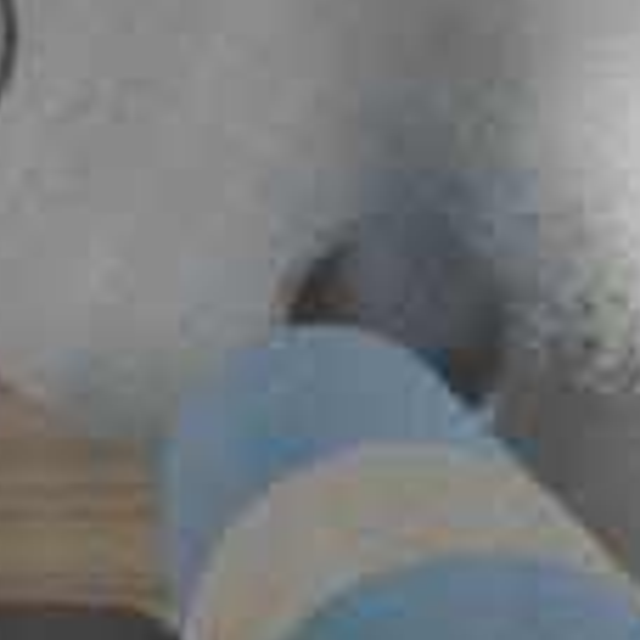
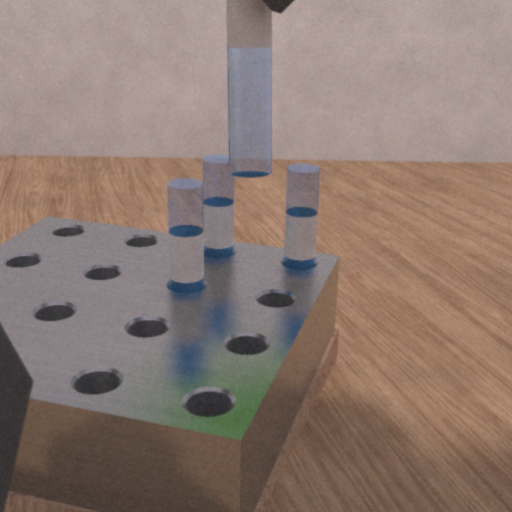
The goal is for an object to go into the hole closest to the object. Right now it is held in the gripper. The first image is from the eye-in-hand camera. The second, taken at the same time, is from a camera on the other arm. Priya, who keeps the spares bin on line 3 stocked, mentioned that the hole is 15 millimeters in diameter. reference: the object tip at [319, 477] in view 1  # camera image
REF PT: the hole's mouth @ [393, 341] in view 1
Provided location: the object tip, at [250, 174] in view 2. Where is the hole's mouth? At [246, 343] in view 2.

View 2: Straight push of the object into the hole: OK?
No. Tilt the object's back end 7° toward the camera, pivoting on its tip. Move the object 1.1 mm away from the camera. Then guide it straight in.
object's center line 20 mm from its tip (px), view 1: [353, 552]
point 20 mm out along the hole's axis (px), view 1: [381, 373]
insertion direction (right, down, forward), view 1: [0.00, -0.11, 0.99]
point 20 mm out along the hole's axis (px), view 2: [247, 294]
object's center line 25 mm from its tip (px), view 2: [250, 98]
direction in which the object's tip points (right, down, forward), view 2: [0.00, 0.97, 0.26]
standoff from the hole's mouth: 64.9 mm
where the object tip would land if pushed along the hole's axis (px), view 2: [247, 344]
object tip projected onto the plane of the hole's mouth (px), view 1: [376, 341]
